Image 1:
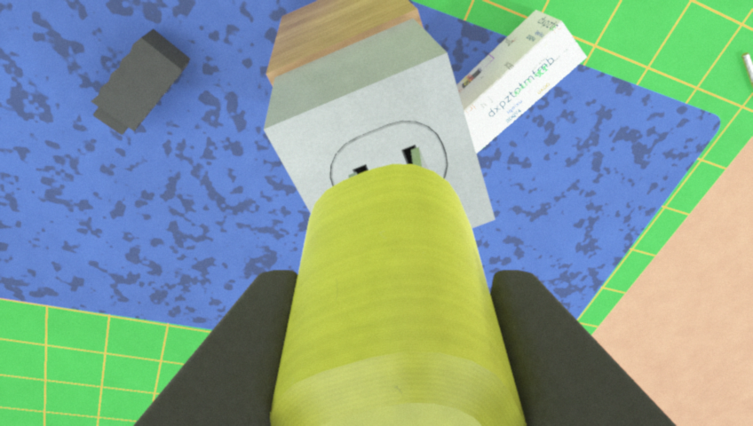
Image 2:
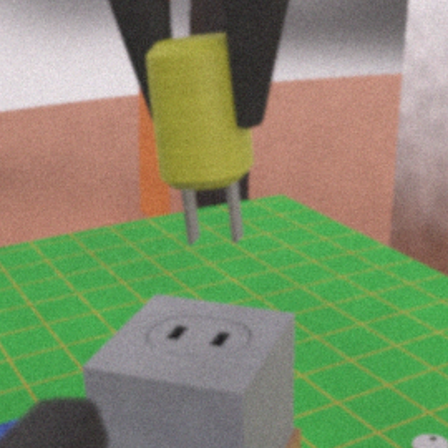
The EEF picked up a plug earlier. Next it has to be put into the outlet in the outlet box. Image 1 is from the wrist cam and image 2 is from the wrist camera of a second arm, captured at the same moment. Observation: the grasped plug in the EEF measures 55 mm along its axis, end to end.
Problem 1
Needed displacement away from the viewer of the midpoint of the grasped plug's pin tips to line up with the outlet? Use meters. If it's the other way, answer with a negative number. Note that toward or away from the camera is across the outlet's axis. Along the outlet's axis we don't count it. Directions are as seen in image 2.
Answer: -0.011

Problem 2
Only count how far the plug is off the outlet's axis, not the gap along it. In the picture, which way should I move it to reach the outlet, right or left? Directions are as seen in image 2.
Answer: left

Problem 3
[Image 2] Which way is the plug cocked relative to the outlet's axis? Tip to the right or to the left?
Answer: right

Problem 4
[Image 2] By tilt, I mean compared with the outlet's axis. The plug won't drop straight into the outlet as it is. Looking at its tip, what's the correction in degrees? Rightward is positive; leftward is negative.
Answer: -7°

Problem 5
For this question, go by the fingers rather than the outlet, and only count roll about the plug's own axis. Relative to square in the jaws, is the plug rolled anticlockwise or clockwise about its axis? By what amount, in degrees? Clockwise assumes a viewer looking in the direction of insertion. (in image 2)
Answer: anticlockwise, 24°

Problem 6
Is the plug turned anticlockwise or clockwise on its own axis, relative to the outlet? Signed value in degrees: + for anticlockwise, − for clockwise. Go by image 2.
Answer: 4

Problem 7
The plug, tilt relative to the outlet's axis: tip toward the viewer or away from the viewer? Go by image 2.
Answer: toward

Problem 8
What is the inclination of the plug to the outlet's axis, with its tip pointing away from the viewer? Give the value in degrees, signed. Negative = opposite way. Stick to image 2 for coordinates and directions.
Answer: -3
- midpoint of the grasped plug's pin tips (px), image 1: (389,173)
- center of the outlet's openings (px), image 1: (389,171)
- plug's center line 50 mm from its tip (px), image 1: (401,418)
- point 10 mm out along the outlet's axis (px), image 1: (395,191)
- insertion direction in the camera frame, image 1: [-0.12, -0.54, 0.84]
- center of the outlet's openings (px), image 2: (198,335)
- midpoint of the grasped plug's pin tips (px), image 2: (216,240)
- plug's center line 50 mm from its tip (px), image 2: (195,57)
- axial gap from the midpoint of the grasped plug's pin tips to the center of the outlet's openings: 0.023 m
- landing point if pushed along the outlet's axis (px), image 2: (217,317)
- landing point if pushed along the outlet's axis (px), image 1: (375,127)

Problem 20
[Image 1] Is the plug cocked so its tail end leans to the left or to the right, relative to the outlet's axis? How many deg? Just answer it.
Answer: left, 7°

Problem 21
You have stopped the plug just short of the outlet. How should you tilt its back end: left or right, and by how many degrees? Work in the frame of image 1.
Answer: Right, 7°
